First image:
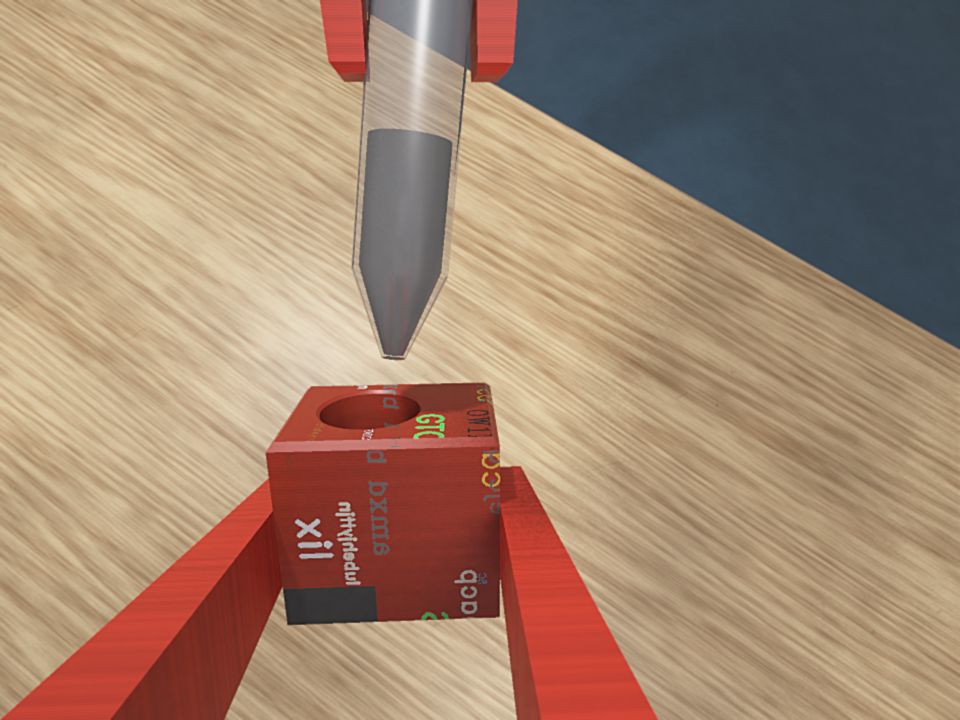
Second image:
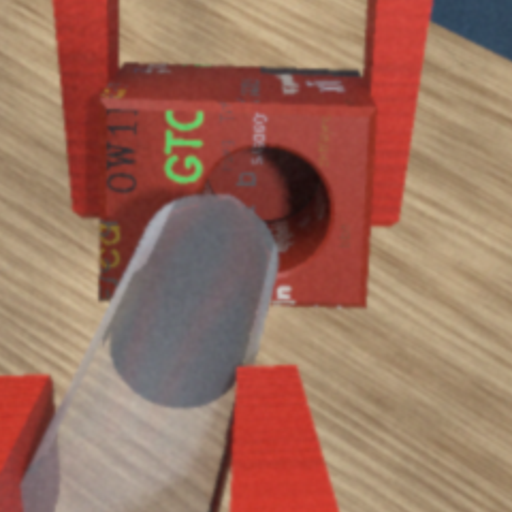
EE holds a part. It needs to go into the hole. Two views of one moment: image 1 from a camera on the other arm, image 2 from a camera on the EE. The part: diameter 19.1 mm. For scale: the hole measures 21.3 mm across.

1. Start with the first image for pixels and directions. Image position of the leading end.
(393, 358)

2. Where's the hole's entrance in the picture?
(370, 408)

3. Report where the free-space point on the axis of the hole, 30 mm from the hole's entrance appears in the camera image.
(360, 267)

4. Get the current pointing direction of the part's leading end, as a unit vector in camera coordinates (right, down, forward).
[-0.10, 0.98, 0.15]

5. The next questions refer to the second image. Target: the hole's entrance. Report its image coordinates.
(264, 212)

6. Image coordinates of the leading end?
(227, 210)

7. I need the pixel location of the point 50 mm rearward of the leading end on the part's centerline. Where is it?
(165, 381)

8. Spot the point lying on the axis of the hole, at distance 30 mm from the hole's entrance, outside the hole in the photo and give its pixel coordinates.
(265, 269)

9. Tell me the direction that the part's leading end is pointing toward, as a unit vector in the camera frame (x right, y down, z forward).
[0.09, -0.36, 0.93]

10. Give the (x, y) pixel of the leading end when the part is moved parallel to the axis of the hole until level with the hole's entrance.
(228, 190)

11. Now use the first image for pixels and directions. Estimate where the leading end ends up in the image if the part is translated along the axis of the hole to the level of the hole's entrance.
(396, 413)

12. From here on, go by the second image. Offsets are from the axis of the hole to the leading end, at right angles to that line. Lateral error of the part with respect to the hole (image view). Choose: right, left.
Left

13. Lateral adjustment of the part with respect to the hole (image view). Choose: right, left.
Right

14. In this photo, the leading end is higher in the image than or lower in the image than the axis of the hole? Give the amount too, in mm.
Higher, 3.6 mm

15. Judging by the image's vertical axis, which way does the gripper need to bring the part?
Down

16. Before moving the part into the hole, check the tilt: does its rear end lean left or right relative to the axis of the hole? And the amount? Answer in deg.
Left, 7°

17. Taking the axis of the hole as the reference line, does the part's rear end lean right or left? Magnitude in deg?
Left, 7°

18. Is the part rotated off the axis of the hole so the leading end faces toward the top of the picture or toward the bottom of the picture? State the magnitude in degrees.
Up, 8°

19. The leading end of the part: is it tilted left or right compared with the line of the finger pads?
Right

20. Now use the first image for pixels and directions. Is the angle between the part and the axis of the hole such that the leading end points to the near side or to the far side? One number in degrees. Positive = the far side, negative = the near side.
-8

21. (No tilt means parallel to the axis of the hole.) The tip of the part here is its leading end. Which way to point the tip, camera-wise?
Away from the camera.

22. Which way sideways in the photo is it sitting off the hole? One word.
right

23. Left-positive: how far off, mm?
-5.3 mm
